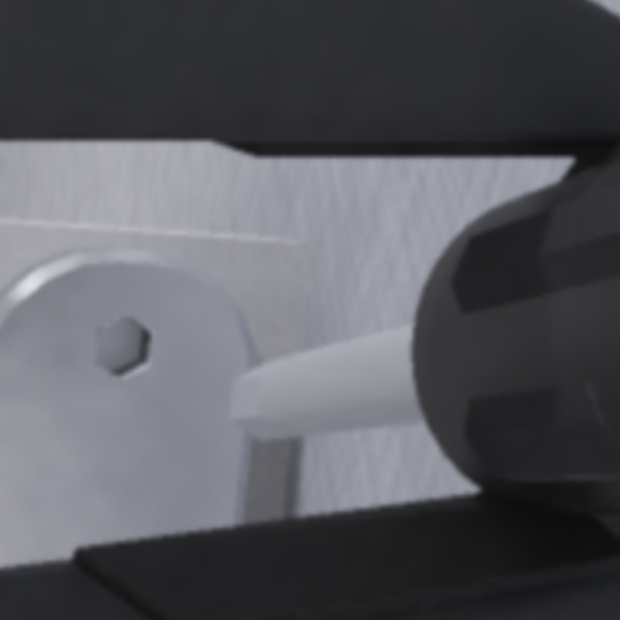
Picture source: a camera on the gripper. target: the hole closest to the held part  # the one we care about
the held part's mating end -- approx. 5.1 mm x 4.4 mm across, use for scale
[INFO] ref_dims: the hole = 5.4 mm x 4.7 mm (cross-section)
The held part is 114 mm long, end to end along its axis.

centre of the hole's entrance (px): [124, 347]
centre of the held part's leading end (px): [261, 401]
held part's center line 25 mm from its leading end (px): [354, 385]
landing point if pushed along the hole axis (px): [152, 348]
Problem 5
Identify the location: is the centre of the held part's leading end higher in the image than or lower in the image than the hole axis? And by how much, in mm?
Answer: 0.2 mm lower
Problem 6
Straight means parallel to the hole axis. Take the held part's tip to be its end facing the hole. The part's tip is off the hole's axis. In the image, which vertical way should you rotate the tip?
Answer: Up
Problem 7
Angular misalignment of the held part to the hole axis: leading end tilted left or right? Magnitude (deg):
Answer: 0°
